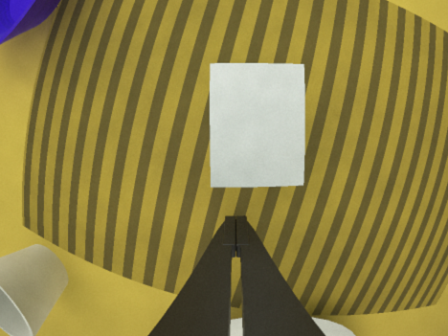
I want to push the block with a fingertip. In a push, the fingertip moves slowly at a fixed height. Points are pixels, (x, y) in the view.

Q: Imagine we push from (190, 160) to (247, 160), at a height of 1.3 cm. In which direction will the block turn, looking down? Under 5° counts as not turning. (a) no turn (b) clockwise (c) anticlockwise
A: c
